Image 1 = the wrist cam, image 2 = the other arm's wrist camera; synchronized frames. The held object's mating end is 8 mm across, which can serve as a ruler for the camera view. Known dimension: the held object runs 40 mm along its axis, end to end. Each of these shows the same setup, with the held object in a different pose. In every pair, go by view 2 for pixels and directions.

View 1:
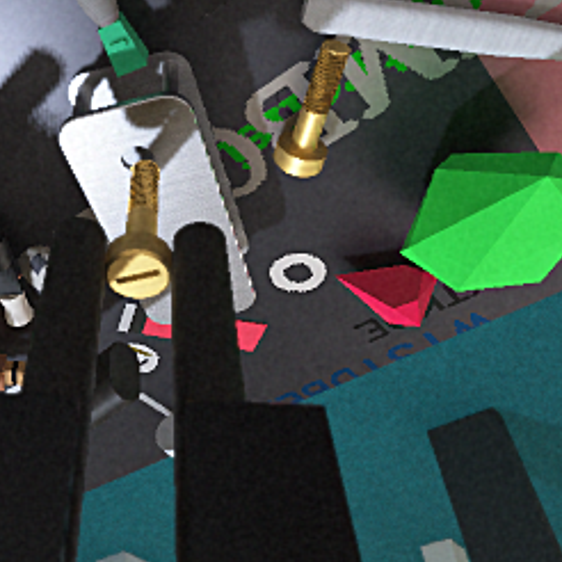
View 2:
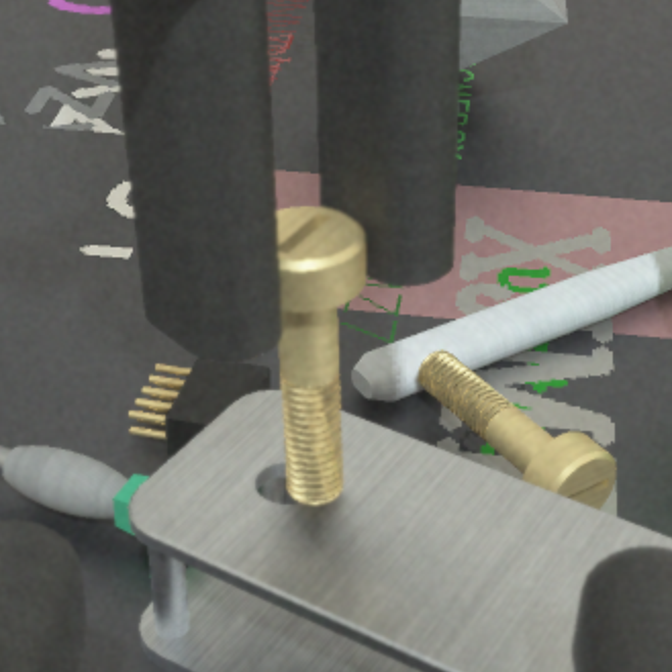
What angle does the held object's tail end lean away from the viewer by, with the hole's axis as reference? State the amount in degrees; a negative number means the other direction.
1

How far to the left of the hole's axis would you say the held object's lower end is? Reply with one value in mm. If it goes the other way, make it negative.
-4
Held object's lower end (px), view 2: [315, 487]
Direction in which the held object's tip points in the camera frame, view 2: [0.02, 0.81, 0.59]
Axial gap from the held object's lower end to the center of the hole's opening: 0 mm

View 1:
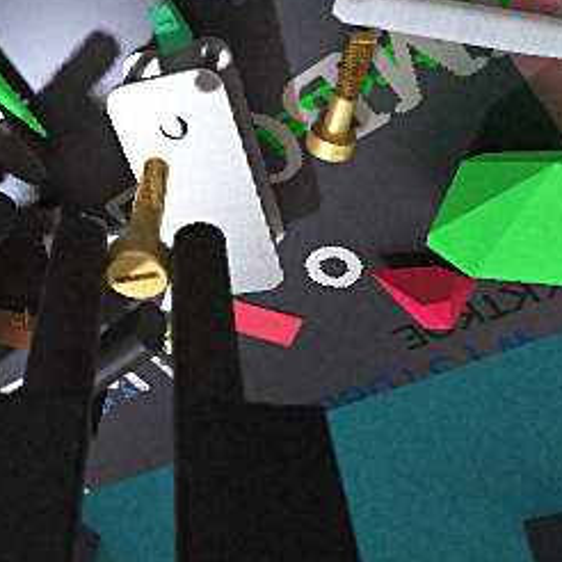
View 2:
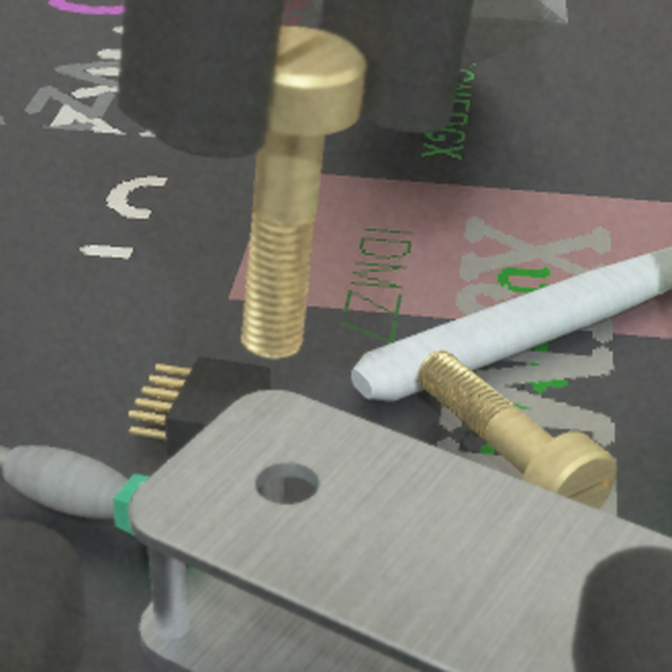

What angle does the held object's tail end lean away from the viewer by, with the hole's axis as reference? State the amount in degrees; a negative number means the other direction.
0

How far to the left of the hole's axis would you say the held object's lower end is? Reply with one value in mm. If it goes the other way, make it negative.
2
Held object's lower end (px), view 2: [271, 342]
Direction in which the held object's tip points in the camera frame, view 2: [-0.12, 0.79, 0.60]
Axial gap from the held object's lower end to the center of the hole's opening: 24 mm

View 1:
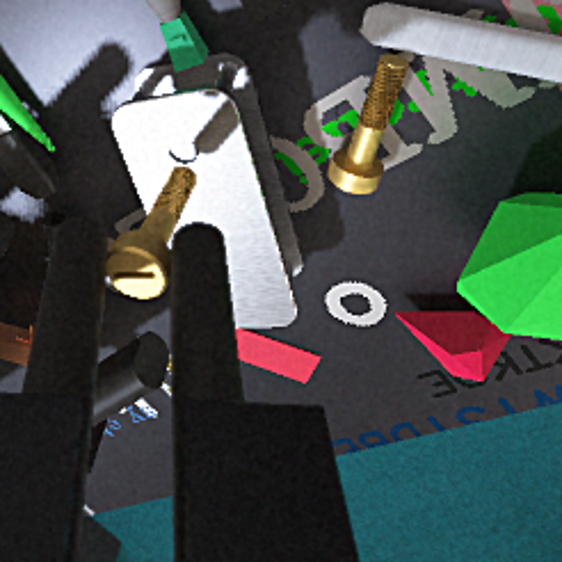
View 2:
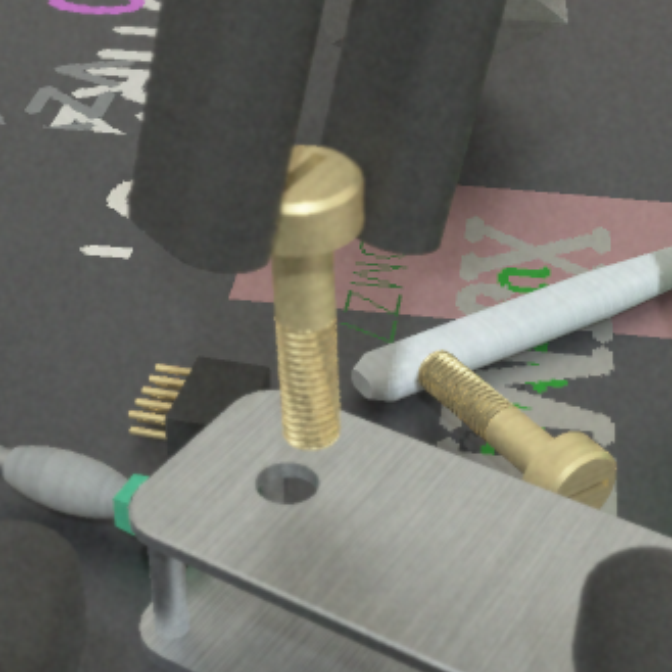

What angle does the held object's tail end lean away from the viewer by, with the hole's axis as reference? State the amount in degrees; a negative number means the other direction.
-2

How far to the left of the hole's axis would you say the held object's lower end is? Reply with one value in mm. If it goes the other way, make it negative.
-3
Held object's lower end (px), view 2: [311, 433]
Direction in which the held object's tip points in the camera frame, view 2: [0.02, 0.77, 0.63]
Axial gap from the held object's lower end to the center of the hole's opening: 9 mm

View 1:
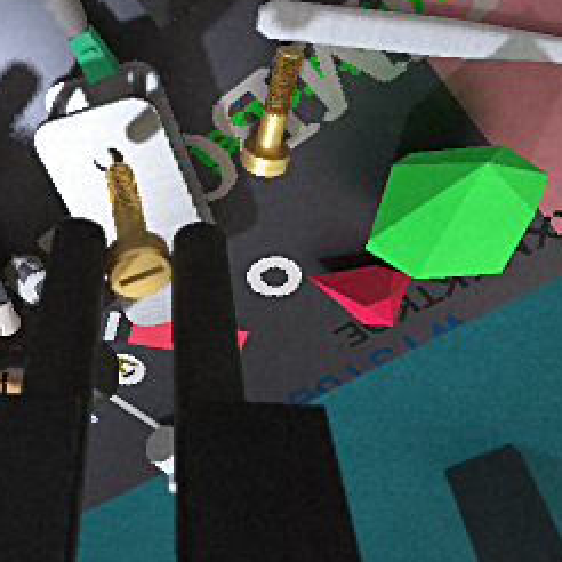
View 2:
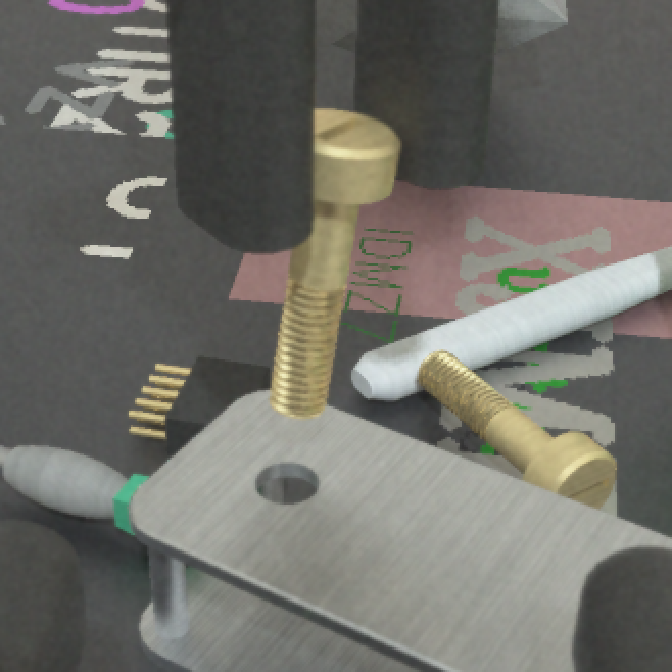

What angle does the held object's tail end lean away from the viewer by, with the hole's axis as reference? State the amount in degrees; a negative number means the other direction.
6

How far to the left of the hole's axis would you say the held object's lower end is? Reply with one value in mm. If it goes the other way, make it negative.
-1
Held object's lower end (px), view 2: [297, 405]
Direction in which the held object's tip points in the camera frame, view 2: [-0.16, 0.85, 0.51]
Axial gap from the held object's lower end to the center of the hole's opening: 10 mm
